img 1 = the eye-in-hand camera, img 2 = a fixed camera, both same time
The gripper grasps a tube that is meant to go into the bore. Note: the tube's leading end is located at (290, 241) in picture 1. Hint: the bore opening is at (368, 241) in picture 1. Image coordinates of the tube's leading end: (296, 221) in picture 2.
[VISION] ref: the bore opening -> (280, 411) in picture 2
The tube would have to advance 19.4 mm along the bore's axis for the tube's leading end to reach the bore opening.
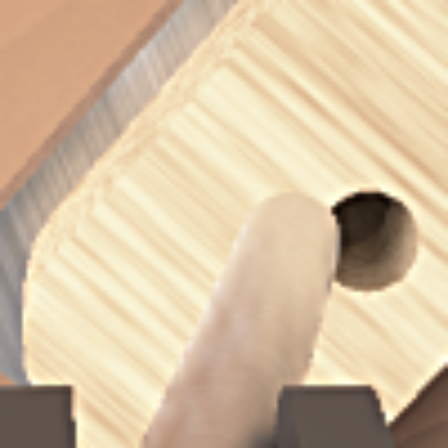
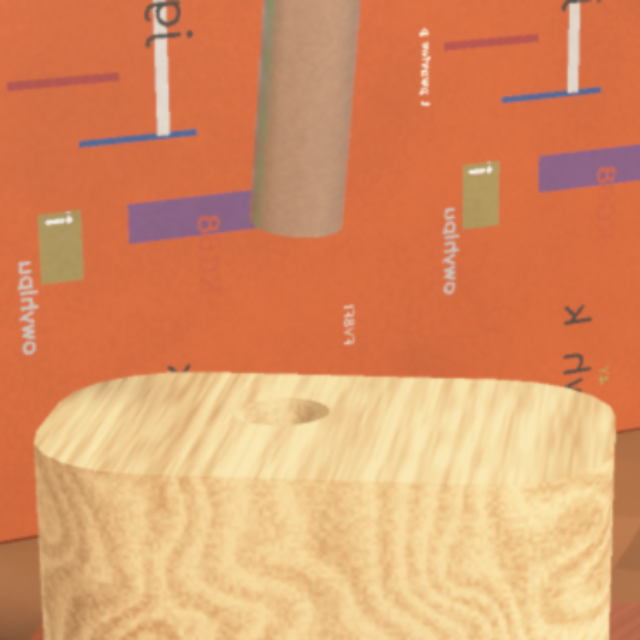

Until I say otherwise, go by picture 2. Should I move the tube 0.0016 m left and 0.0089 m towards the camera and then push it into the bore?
Not yet. That move goes the wrong way. Swing the tube's back end 5 deg left and 7 deg away from the camera, pivoting on its tip. Shift the tube 0.0016 m left and 0.0089 m away from the camera. Then slide it straight in.
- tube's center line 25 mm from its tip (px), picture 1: (268, 304)
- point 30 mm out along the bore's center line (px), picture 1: (410, 311)
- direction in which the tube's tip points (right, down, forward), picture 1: [0.14, -0.25, 0.96]
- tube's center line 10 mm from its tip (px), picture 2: (304, 107)
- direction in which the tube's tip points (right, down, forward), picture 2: [-0.08, 0.88, 0.46]
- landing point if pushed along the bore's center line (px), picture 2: (299, 439)
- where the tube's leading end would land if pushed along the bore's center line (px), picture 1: (272, 202)
